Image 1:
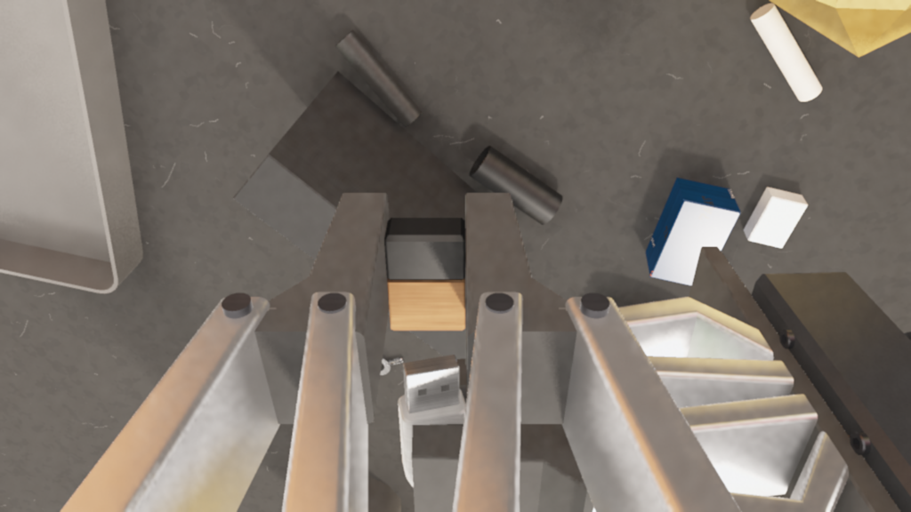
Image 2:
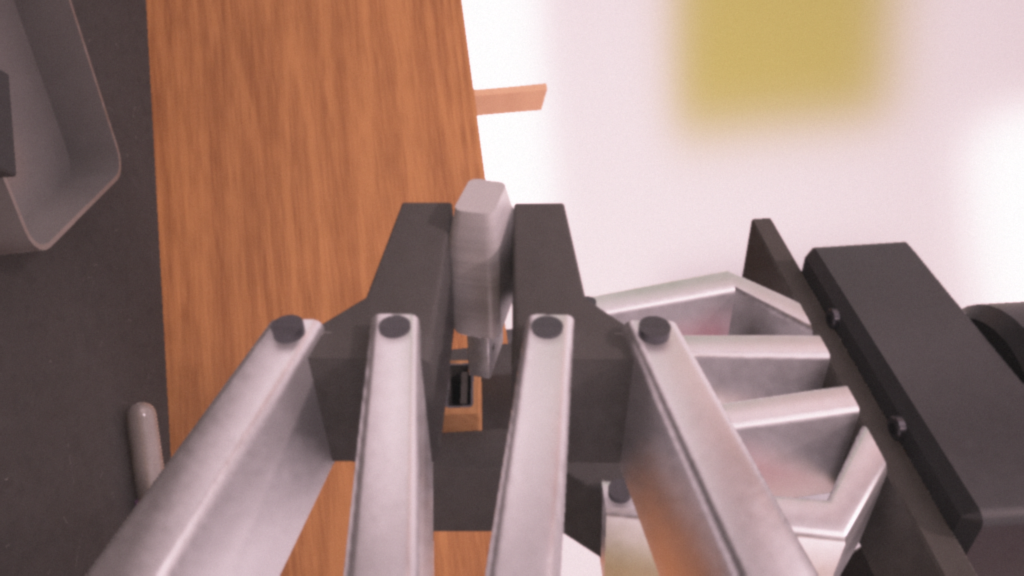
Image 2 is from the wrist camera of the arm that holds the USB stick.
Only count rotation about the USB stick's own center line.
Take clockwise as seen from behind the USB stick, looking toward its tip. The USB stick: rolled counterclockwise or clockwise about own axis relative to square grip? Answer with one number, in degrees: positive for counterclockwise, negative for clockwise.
-12

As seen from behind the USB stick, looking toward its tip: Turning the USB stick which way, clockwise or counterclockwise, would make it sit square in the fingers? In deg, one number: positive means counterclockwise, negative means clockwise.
12
